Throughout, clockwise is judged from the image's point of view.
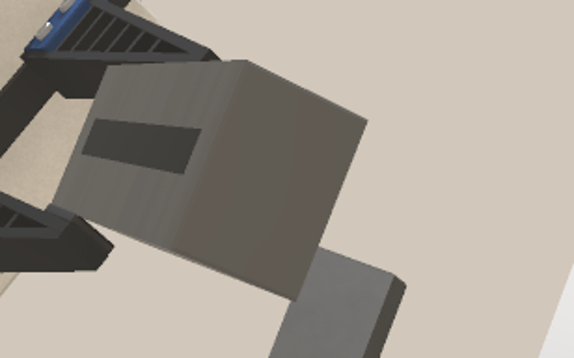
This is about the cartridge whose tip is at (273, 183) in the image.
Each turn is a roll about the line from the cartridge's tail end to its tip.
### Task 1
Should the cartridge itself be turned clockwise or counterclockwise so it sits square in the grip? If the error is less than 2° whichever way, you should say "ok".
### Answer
Clockwise
